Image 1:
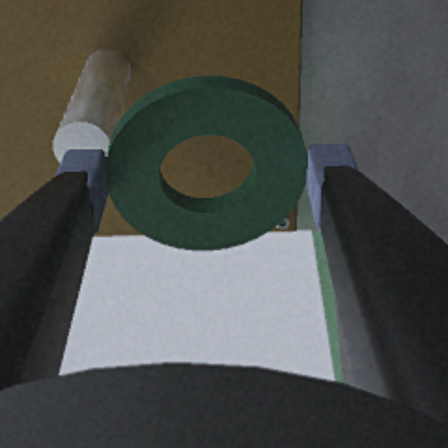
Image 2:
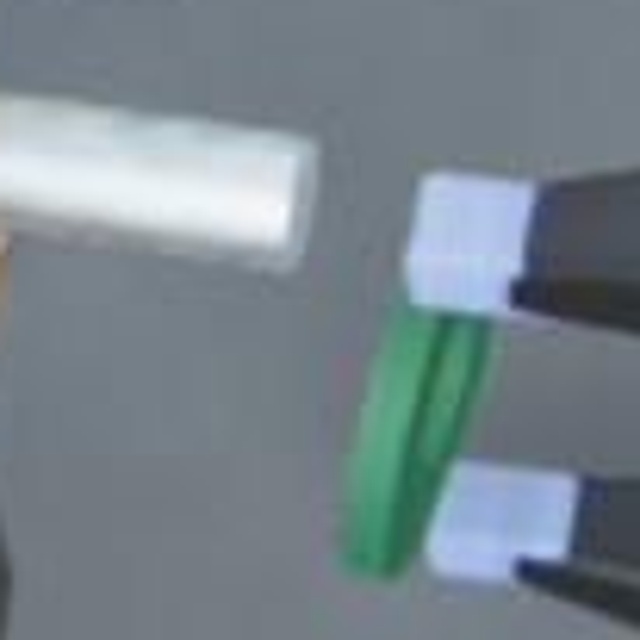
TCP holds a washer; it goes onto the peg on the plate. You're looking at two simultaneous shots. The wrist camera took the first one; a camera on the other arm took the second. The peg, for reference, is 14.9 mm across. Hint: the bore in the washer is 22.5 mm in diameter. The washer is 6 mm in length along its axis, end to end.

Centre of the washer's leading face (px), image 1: x=206, y=161
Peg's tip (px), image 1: x=82, y=147
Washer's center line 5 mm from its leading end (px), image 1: x=207, y=173
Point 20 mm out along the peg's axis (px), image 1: x=67, y=189
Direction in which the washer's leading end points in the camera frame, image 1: [-0.05, -0.52, 0.85]
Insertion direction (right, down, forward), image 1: [0.01, -0.42, 0.91]
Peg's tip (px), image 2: x=301, y=204
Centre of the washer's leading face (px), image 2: x=403, y=378
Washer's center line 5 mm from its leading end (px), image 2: x=443, y=390
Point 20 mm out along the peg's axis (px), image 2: x=481, y=231
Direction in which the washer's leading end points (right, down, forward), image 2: [-0.96, -0.28, 0.11]
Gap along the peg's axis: 10.2 mm
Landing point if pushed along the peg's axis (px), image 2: x=319, y=365
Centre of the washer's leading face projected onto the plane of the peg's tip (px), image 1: x=206, y=141

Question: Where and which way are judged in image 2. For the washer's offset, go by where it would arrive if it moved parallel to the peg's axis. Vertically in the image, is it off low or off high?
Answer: Low

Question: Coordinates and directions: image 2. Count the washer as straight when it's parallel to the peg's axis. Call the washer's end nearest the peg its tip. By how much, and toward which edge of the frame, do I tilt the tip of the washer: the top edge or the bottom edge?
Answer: 7° toward the bottom edge

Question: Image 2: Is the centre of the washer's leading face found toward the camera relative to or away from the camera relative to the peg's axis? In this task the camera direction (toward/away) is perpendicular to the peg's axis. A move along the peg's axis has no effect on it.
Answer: Away

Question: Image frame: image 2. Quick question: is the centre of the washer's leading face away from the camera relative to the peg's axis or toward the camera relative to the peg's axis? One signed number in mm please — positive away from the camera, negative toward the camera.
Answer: 26.1

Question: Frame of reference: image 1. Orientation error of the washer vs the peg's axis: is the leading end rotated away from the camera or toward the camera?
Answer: Toward

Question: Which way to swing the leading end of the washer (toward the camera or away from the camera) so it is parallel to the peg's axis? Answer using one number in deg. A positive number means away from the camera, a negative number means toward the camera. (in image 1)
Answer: 5
